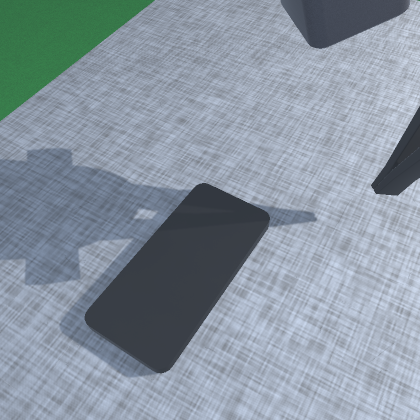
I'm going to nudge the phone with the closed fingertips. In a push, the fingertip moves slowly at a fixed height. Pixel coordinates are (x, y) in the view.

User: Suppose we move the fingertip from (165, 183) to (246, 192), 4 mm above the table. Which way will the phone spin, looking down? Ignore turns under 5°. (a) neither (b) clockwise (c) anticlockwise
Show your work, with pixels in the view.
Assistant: In the view, it goes mostly right.
The center of mass is at (184, 265).
The push's line passes above the center of mass.
Pushing right, above the center of mass, turns it clockwise.
Answer: b
